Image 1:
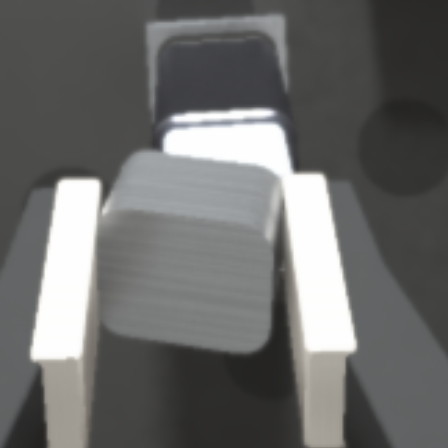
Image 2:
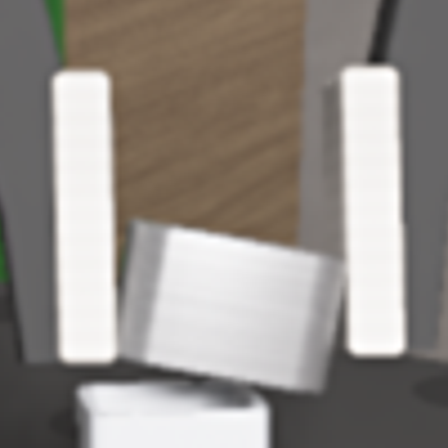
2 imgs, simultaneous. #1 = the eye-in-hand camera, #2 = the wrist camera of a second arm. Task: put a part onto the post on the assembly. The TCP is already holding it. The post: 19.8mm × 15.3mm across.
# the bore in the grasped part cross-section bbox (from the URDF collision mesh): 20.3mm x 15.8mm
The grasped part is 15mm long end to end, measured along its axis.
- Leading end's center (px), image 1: (202, 216)
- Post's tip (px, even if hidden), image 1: (230, 225)
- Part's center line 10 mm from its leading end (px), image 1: (188, 259)
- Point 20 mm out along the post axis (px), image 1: (236, 300)
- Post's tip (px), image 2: (171, 398)
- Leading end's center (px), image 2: (212, 369)
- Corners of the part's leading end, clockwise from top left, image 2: (103, 343), (306, 380), (328, 397), (110, 357)
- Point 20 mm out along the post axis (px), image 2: (170, 223)
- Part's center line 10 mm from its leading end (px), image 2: (228, 281)
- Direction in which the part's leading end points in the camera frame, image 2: [-0.18, 0.98, 0.08]
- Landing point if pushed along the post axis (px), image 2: (211, 404)
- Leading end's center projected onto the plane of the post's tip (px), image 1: (201, 202)

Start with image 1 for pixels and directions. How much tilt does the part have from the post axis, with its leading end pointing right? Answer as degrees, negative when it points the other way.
12

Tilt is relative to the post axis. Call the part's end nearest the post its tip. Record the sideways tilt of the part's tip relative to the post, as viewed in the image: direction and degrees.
Right, 12°

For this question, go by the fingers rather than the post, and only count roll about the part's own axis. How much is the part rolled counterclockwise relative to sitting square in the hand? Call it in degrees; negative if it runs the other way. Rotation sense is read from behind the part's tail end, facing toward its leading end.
-2

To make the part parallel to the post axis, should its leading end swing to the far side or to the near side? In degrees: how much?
Far side, 6 degrees

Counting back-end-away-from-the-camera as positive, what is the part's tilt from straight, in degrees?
6 degrees

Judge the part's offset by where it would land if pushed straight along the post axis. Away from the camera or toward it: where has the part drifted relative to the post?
Toward it

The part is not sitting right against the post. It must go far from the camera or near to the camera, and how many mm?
Far from the camera, by 3.8 mm.

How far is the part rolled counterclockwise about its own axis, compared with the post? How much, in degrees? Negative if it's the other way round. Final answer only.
-5

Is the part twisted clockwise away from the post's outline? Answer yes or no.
Yes

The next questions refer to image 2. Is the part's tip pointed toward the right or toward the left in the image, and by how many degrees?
Toward the left, 11°

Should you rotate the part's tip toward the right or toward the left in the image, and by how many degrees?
Toward the right, 11°
